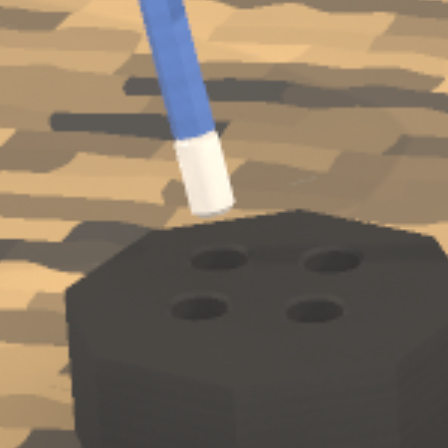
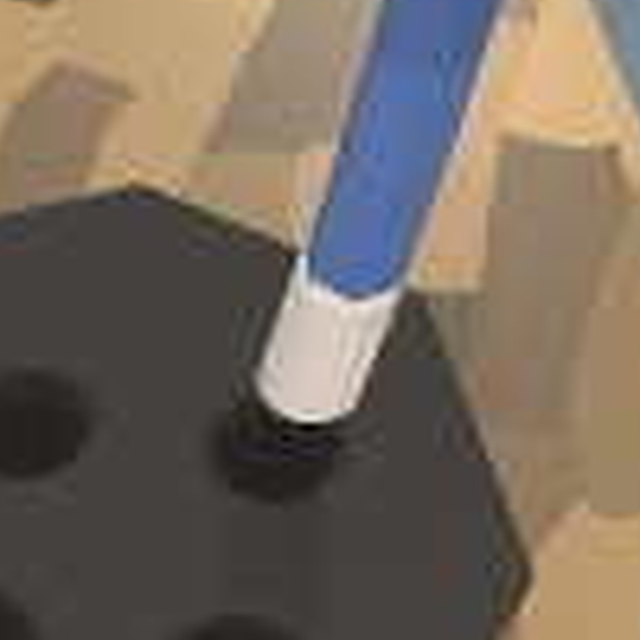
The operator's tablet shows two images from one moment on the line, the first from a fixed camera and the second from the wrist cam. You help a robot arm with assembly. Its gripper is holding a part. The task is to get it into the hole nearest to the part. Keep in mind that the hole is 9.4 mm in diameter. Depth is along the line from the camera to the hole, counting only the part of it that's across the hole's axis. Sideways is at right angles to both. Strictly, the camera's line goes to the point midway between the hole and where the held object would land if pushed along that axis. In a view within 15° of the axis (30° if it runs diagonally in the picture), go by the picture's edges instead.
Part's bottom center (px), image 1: (214, 212)
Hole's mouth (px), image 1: (219, 256)
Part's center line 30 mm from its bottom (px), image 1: (169, 36)
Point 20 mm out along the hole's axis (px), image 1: (211, 143)
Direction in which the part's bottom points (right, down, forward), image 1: [0.24, 0.95, 0.17]
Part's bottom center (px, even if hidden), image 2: (305, 391)
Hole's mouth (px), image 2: (276, 441)
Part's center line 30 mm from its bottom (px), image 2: (418, 75)
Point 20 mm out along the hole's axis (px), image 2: (298, 308)
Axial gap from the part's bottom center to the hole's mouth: 7.2 mm
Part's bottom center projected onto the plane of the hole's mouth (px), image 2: (297, 436)
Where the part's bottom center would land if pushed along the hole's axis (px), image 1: (217, 253)

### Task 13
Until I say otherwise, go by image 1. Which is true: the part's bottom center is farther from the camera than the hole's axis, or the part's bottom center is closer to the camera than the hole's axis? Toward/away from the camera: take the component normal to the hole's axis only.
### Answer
Farther

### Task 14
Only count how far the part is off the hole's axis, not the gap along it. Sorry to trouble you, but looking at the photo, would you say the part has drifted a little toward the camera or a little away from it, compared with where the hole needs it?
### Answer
away

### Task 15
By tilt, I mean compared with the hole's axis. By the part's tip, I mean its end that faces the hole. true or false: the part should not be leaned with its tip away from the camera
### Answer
false

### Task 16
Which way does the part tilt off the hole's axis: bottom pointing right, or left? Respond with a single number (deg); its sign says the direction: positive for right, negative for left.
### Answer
+10

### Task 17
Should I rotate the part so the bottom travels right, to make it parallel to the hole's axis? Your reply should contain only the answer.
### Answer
No
